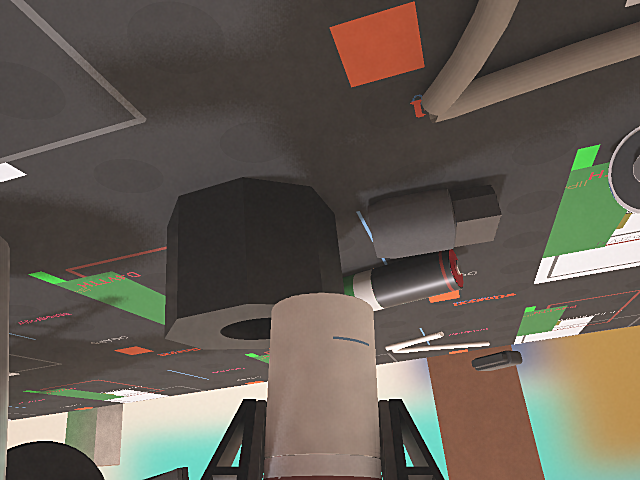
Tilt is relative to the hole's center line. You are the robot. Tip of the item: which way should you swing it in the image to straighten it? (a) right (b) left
b

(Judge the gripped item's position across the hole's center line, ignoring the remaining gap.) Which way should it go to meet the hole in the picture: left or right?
Left

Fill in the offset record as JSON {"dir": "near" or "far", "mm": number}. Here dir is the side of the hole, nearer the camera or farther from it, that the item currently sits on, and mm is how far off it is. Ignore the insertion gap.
{"dir": "near", "mm": 27.8}

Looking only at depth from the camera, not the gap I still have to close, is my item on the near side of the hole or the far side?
It's on the near side.

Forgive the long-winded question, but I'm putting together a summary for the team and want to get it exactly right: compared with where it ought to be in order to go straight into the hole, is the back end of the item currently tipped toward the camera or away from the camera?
Toward

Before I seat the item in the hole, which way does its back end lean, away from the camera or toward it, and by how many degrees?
Toward the camera, by 5 degrees.
